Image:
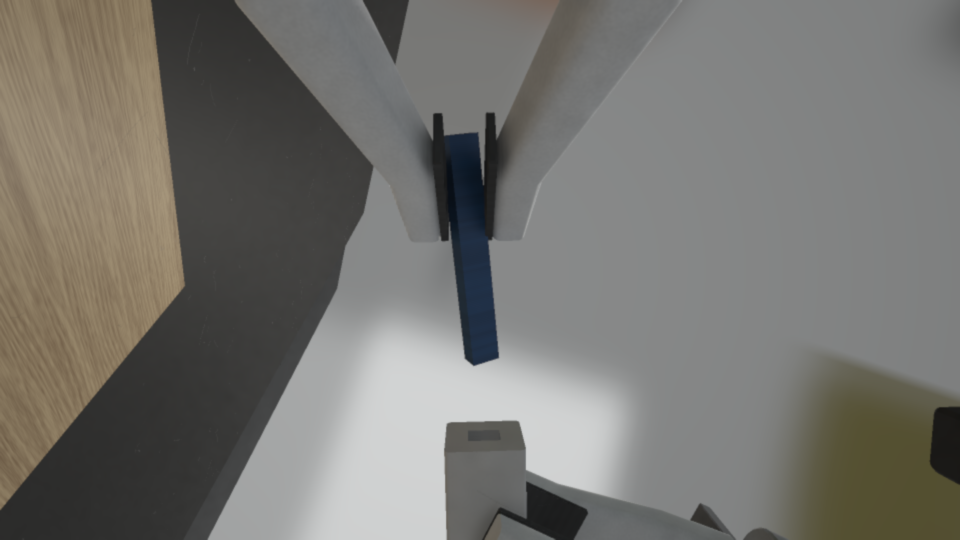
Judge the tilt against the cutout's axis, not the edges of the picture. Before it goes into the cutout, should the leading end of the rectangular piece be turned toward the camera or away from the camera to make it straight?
toward

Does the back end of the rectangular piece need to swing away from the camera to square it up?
Yes

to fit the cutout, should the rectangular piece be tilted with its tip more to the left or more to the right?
left

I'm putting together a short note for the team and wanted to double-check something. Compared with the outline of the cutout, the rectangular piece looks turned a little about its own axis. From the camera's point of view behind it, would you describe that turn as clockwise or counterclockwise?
Counterclockwise

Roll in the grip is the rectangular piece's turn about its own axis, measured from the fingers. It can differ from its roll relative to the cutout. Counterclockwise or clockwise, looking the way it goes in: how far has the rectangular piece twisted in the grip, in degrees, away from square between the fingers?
counterclockwise, 25.1 degrees

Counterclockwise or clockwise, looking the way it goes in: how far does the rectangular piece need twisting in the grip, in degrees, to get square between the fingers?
clockwise, 25.1 degrees
